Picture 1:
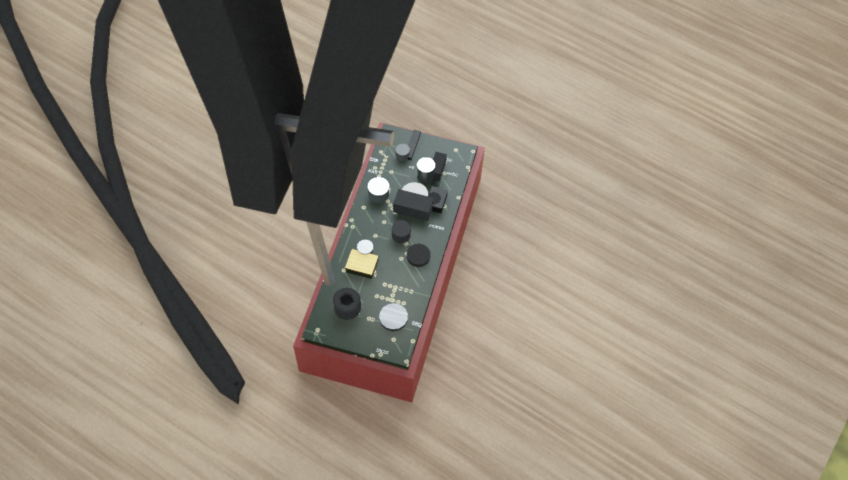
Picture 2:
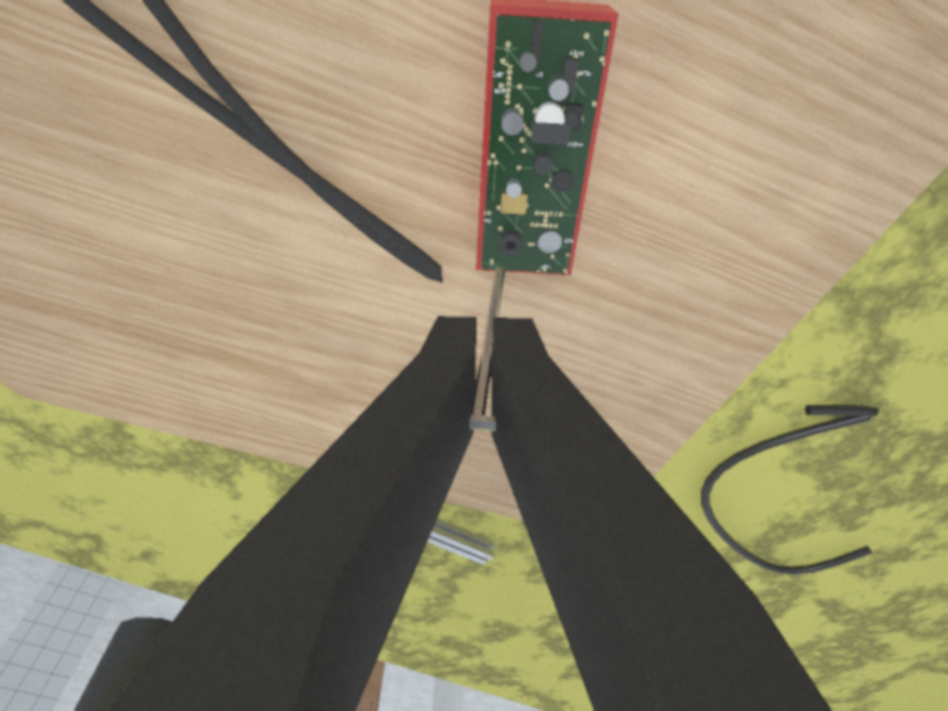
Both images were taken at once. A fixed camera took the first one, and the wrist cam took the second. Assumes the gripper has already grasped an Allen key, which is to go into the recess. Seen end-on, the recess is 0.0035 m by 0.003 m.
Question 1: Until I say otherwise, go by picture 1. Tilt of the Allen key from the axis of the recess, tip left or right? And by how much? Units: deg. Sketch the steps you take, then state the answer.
Tip at [329, 280]
50 mm back along its center line: [294, 161]
If it were straight, that would be at [314, 165]
The difference has a component of 19.7 px left
At about 4.9 px/mm, that's 19.7 / 4.9 = 4.0 mm
Its back end leans asin(4.0 / 50) = 5° that way, so its tip points right
Answer: right, 5 degrees
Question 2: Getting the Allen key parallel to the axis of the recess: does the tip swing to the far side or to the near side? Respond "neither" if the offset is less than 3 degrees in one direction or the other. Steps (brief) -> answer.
Tip at [329, 280]
50 mm back along its center line: [294, 161]
If it were straight, that would be at [314, 165]
The difference has a component of 6.8 px to the far side
At about 3.98 px/mm, that's 6.8 / 3.98 = 1.7 mm
Its back end leans asin(1.7 / 50) = 2° that way, so its tip points to the near side
Answer: neither
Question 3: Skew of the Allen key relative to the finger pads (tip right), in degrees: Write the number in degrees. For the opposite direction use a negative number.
5
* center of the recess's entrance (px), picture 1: [346, 299]
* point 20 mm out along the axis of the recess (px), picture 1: [342, 261]
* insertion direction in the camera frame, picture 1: [-0.02, 0.51, 0.86]
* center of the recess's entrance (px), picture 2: [510, 246]
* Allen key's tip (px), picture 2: [500, 270]
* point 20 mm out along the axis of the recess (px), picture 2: [512, 279]
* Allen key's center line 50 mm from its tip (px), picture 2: [483, 381]
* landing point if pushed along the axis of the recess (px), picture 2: [500, 251]
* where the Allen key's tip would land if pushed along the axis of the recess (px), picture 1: [332, 302]
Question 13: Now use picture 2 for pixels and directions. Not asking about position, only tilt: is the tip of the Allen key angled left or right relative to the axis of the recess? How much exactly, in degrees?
right, 5 degrees
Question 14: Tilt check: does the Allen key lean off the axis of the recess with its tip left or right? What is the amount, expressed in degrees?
right, 5 degrees
